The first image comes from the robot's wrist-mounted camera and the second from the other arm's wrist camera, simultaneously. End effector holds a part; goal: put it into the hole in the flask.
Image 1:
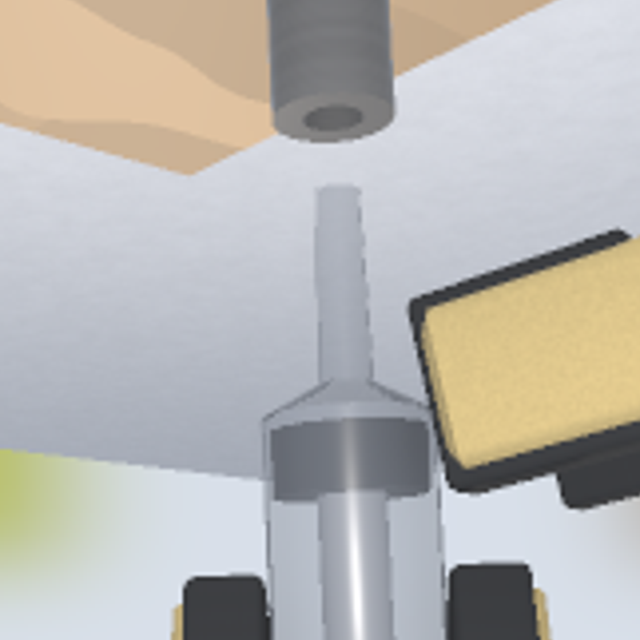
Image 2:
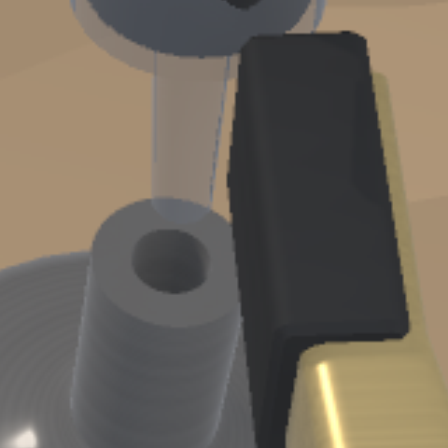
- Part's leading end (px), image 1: [337, 190]
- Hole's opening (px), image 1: [333, 118]
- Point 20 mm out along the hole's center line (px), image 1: [343, 328]
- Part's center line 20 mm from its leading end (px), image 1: [347, 406]
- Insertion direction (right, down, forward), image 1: [-0.04, -0.99, 0.13]
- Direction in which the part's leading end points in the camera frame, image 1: [-0.04, -1.00, 0.06]
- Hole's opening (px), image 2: [171, 260]
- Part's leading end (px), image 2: [182, 200]
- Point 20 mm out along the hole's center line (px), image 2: [204, 76]
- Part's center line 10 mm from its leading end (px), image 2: [188, 103]
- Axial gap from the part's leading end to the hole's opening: 7.0 mm
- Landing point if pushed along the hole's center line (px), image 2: [171, 261]
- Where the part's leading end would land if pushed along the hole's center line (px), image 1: [333, 118]
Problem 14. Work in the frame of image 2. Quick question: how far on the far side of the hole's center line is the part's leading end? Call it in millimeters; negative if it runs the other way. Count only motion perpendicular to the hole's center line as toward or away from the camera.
0.0
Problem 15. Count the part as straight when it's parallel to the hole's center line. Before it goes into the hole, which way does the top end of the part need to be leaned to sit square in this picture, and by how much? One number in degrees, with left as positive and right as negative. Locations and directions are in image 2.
-4.0°
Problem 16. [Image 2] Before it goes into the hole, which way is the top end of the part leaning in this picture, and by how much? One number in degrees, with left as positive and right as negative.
4.0°
